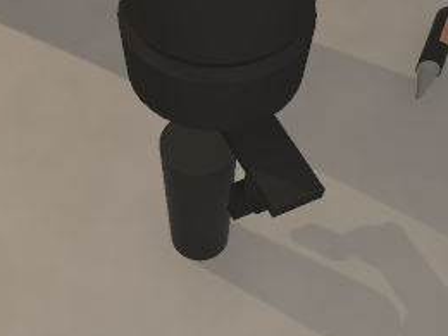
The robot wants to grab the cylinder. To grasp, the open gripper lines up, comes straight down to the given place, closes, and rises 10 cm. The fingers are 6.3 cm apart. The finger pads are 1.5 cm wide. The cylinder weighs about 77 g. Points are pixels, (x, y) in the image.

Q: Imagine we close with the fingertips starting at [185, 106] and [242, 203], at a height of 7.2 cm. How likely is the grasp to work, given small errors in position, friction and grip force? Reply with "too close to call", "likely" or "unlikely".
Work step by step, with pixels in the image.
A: Way in: clear.
The fingers overlap it by 1.7 cm from their tips.
Width at the pads: 3.5 cm
Once gripped, the pads press on it about 10° from head-on.
Weight: about 77 g
Center of mass: [199, 195], 1.0 cm horizontally from the middle of where it's gripped
The pads can hold that.
Answer: likely
